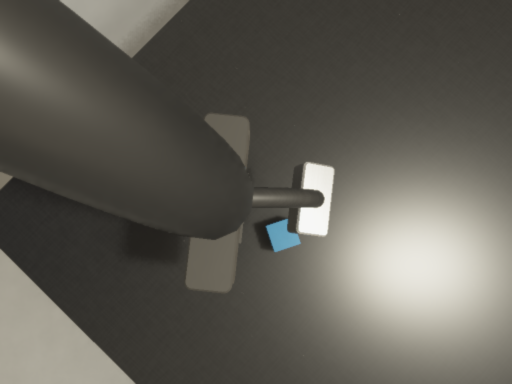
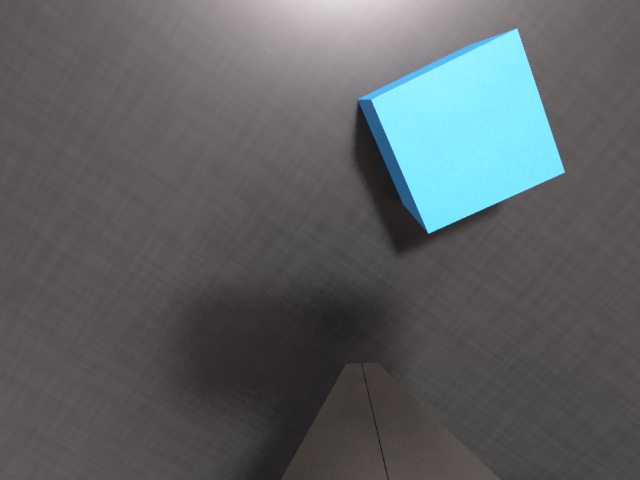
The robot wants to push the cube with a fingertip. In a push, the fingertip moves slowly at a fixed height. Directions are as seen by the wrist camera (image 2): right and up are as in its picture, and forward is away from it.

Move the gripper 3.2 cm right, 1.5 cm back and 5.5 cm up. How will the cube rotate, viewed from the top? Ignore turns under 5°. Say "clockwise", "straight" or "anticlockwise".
anticlockwise

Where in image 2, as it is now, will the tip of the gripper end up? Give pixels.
[518, 132]

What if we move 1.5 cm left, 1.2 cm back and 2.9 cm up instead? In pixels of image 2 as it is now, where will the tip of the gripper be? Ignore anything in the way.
[297, 256]
